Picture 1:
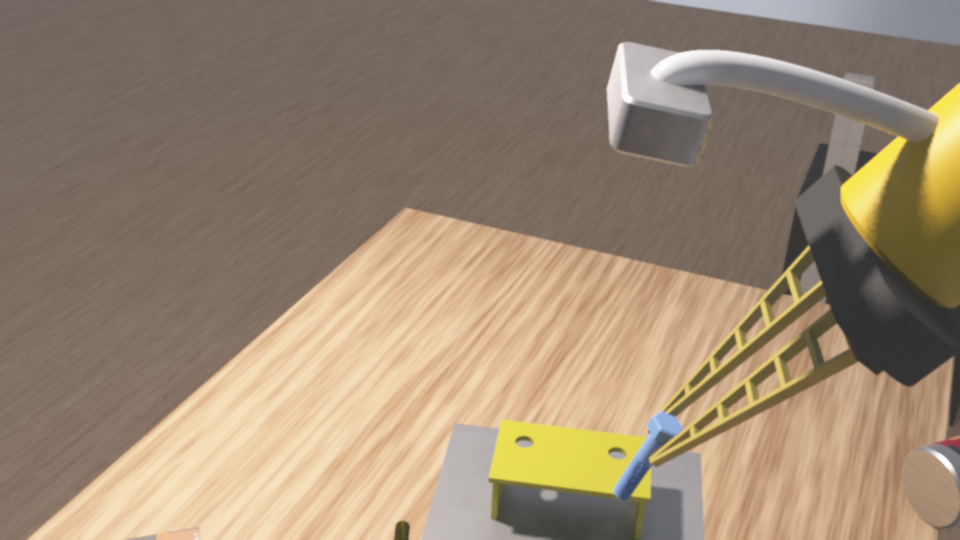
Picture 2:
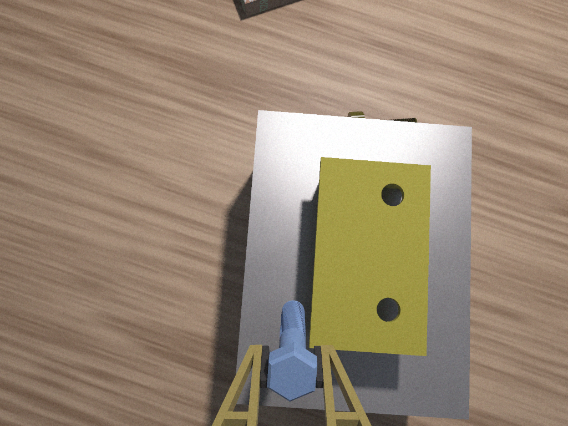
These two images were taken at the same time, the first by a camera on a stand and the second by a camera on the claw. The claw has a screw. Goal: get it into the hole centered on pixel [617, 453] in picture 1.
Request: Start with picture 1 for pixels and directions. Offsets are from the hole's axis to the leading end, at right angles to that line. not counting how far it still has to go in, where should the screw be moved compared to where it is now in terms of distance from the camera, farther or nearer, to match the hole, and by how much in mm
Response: farther, 43.2 mm

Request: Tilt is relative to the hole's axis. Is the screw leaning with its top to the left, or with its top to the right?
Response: Top to the right

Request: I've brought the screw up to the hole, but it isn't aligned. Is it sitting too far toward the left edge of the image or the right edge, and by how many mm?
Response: The right edge, 4.8 mm

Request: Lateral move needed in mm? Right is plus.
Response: -4.8 mm

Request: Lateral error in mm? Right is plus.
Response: 4.8 mm
